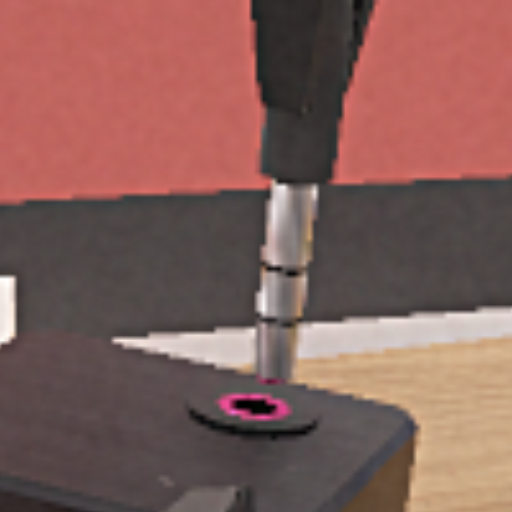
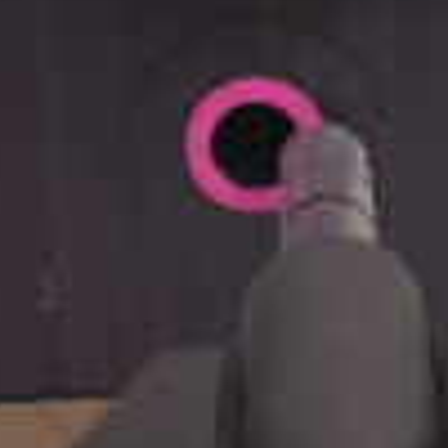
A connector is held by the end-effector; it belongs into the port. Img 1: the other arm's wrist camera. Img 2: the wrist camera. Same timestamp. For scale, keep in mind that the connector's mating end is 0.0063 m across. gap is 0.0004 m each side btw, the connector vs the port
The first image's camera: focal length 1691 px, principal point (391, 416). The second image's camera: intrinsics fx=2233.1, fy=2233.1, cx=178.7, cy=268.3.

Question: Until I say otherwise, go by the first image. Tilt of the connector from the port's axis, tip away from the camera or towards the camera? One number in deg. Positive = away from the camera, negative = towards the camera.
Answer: 0

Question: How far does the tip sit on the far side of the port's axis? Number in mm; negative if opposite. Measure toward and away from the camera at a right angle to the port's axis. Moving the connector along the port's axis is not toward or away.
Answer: 4.4

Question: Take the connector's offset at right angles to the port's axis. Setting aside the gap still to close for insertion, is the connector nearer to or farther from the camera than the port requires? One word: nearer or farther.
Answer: farther

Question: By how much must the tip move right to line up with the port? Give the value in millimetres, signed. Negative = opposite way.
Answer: -2.1

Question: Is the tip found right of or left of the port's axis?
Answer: right
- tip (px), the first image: (272, 379)
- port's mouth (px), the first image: (254, 406)
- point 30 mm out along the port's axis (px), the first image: (277, 201)
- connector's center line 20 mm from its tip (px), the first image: (287, 245)
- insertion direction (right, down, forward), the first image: [-0.13, 0.94, 0.32]
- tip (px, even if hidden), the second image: (323, 161)
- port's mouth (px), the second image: (256, 145)
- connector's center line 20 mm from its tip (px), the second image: (329, 258)
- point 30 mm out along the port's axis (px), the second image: (252, 295)
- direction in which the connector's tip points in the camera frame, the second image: [0.04, -0.36, 0.93]
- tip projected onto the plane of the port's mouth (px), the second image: (322, 149)
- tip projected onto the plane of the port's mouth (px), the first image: (269, 398)
